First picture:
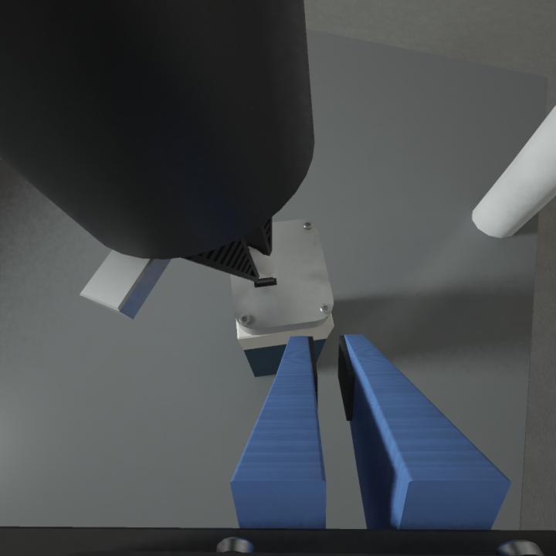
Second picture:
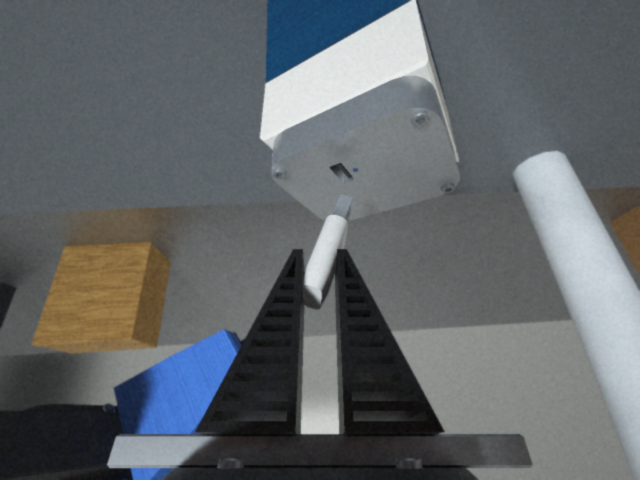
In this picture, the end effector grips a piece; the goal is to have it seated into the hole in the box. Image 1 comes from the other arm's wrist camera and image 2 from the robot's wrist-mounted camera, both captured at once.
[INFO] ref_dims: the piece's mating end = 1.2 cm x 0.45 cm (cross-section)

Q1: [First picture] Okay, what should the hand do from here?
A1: Swing the piece's tail end 18.9 deg right and 10.4 deg farther from the camera, pivoting on its tip. Roll it 30.7 deg counterclockwise, as seen from its tail end. Shift the piece 1.3 mm left. Then push it straight in.
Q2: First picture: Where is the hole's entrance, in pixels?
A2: (265, 282)
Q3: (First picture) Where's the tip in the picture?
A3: (267, 270)
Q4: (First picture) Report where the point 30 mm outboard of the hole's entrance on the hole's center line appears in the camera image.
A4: (262, 255)
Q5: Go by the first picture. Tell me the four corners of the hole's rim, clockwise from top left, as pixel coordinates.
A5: (253, 279), (276, 276), (277, 284), (254, 287)
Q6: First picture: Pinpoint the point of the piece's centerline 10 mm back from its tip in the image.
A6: (259, 266)
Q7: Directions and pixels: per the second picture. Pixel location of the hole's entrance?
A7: (342, 173)
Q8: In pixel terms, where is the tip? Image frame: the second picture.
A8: (345, 207)
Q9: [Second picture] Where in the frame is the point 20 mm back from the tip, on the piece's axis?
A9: (329, 249)
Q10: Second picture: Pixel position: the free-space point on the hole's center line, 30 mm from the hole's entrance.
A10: (345, 246)
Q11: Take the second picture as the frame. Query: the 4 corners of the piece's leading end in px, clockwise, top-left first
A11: (340, 193), (353, 196), (349, 219), (338, 216)
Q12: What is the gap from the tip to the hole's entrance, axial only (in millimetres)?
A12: 13.9
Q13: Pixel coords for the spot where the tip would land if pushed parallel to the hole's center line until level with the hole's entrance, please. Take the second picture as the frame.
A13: (344, 175)
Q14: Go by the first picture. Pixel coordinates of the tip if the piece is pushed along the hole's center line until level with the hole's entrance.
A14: (267, 281)
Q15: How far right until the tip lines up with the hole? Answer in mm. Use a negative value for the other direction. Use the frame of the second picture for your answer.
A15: -0.6
